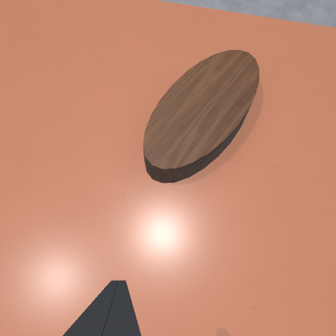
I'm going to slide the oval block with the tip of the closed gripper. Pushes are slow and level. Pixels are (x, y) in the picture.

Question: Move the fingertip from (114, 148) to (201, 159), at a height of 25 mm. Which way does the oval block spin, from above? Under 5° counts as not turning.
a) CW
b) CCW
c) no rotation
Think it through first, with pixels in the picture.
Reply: In the picture, it goes mostly right.
The center of mass is at (202, 114). Projected to the push's height, it's at (202, 109).
The push's line passes below the center of mass.
Pushing right, below the center of mass, turns it counterclockwise.
Answer: b
